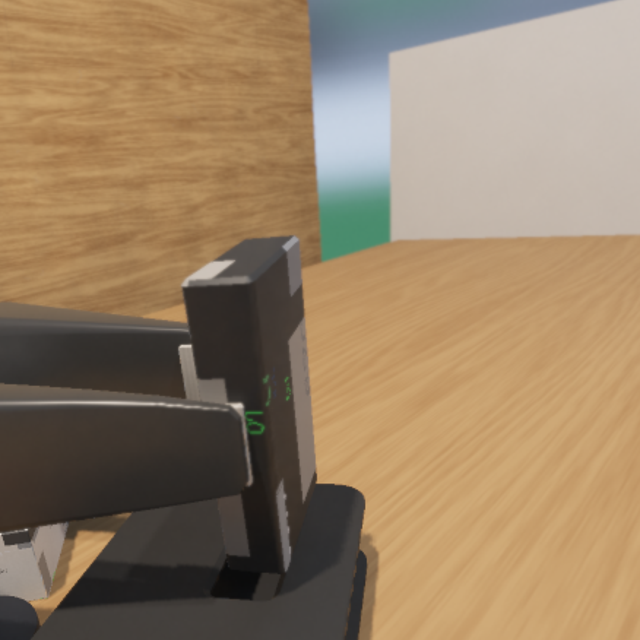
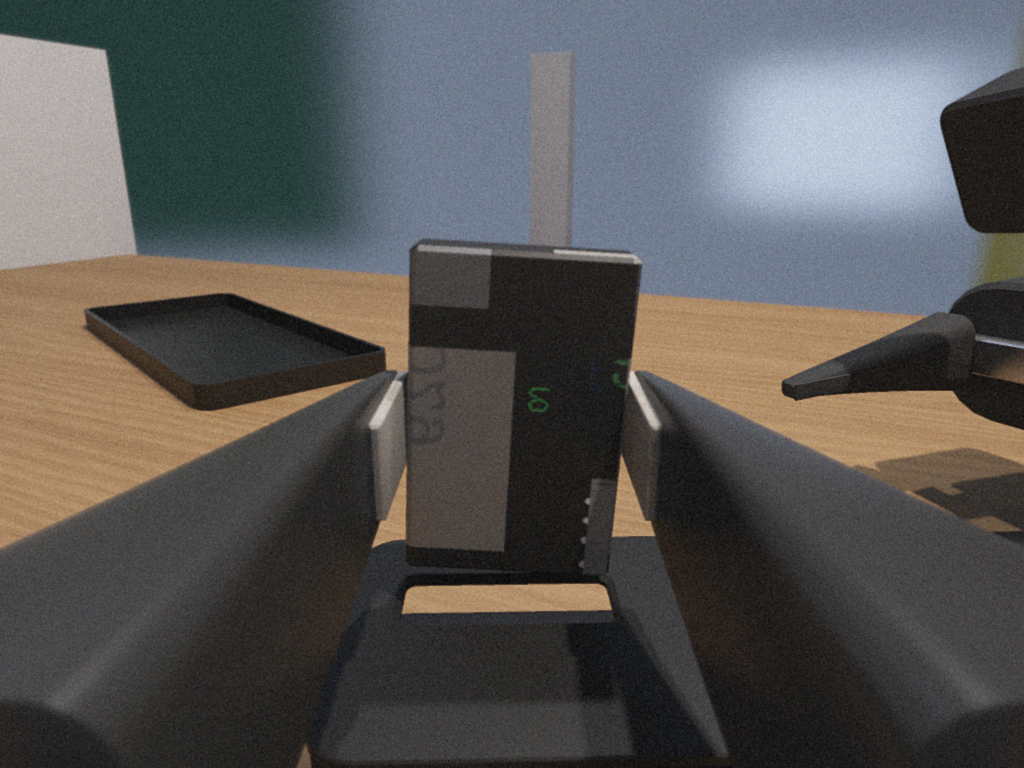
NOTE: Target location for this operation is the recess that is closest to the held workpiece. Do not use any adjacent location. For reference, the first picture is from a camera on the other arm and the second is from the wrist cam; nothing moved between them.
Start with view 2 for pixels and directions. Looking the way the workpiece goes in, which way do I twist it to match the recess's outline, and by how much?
Counterclockwise, 2°
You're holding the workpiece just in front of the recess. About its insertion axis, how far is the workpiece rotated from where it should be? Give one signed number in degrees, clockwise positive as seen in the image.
+2°
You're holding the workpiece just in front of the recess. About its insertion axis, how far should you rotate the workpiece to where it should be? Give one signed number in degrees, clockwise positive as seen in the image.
-2°
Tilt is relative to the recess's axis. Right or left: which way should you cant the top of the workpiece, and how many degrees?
Left, 3 degrees
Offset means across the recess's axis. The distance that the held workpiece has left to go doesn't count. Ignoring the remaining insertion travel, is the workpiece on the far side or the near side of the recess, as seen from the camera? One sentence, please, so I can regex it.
It is on the far side.
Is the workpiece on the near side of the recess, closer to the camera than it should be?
No
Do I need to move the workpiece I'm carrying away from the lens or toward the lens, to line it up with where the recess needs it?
I need to move it toward the lens.
